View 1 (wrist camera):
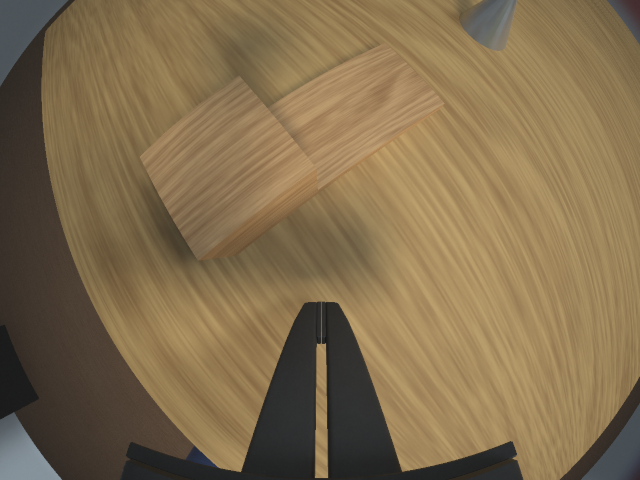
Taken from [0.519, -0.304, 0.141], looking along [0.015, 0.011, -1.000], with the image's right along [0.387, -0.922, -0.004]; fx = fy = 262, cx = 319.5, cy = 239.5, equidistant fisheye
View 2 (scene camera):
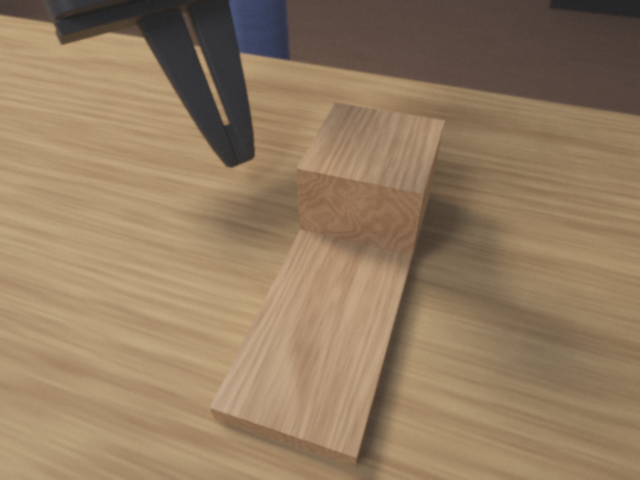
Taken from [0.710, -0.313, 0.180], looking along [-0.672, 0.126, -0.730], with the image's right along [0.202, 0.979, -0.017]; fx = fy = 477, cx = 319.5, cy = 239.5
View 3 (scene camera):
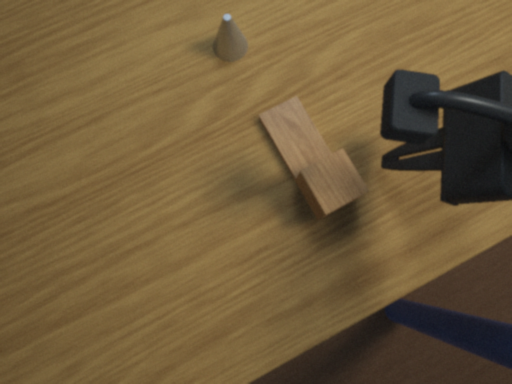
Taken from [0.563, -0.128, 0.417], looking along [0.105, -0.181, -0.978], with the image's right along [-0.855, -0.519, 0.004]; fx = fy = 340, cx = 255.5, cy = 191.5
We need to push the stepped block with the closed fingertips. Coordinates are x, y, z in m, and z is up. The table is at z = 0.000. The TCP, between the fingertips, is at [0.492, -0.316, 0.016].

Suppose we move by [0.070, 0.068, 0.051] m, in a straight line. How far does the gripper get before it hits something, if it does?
About 0.049 m

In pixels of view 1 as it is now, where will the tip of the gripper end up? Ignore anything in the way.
[221, 71]

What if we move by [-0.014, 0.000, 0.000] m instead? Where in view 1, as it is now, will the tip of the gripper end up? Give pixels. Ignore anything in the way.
[310, 329]

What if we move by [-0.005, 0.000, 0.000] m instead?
[317, 313]

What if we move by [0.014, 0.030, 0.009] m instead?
[271, 255]

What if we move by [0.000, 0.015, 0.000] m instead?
[293, 293]

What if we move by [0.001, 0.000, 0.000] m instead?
[321, 303]
